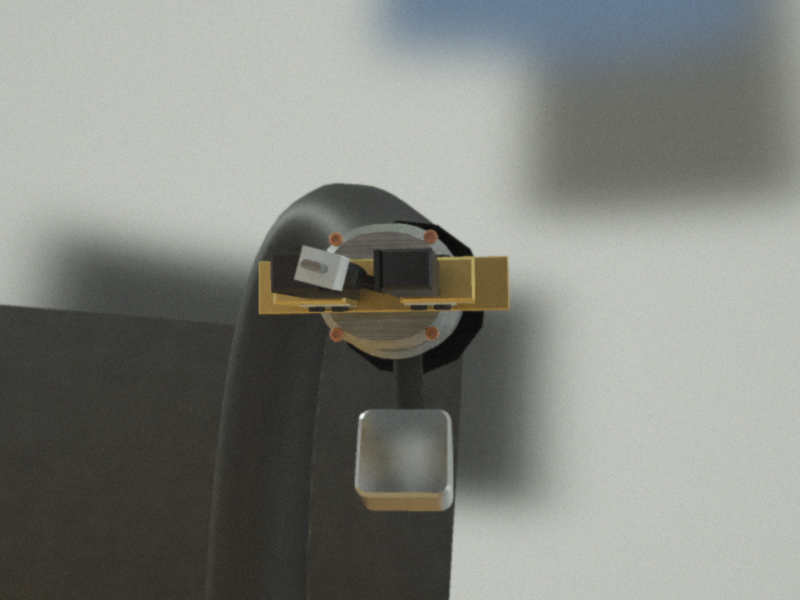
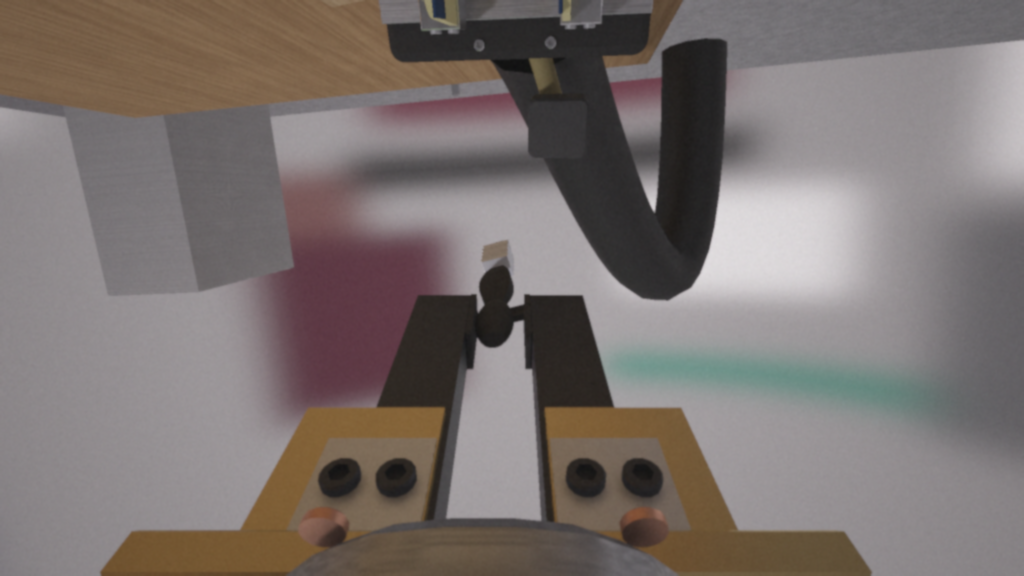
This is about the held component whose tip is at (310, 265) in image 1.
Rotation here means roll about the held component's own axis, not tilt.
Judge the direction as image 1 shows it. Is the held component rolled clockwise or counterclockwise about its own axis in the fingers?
Clockwise
